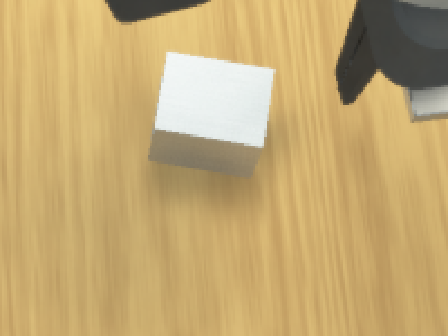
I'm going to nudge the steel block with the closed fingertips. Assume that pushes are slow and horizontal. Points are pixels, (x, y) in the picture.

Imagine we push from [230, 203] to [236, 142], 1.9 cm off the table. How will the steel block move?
It slides, and turns counterclockwise by about 20° (seen from above).

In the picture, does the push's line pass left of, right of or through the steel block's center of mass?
Right of it

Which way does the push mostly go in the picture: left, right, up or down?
up
